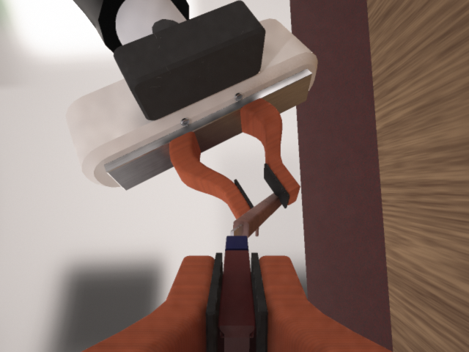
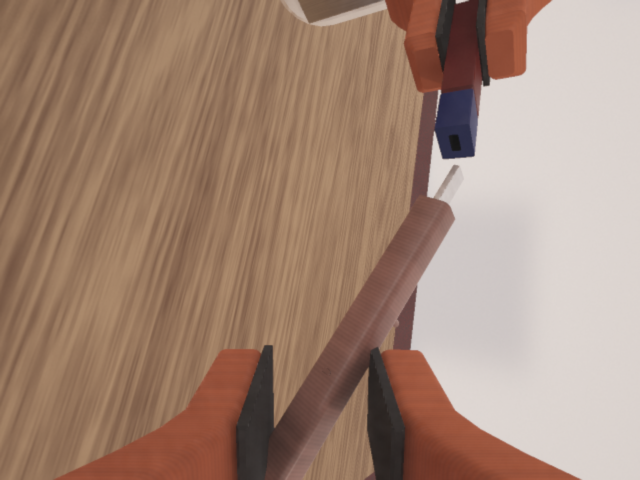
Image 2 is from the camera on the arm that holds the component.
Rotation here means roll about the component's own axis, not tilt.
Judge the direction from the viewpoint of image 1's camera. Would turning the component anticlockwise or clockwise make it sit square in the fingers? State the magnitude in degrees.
Anticlockwise, 34°
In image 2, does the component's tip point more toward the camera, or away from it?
Away
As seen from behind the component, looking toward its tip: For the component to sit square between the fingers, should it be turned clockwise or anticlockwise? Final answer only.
Clockwise
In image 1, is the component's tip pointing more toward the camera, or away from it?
Toward
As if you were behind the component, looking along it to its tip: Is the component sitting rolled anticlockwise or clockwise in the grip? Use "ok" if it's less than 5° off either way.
Anticlockwise
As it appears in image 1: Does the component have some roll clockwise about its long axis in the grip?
Yes
